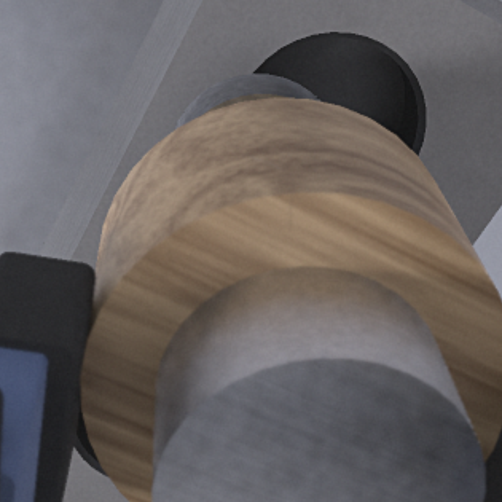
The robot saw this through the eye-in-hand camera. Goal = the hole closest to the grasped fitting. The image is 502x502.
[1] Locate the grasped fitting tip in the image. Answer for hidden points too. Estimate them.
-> (253, 150)
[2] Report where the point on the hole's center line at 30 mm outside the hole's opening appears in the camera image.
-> (368, 223)
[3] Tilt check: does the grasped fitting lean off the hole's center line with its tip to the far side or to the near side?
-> Far side
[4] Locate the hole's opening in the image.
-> (329, 130)
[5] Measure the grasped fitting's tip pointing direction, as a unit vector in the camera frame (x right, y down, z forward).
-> [-0.04, -0.51, 0.86]
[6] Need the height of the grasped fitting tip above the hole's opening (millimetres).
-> 3.1 mm
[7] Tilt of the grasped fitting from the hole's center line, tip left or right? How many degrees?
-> Right, 1°
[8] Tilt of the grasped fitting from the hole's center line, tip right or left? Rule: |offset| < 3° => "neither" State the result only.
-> neither
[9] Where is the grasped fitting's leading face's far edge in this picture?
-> (275, 212)
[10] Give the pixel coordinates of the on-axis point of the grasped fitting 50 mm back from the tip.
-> (285, 320)
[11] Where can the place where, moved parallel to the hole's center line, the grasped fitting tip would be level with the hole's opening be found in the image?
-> (251, 142)
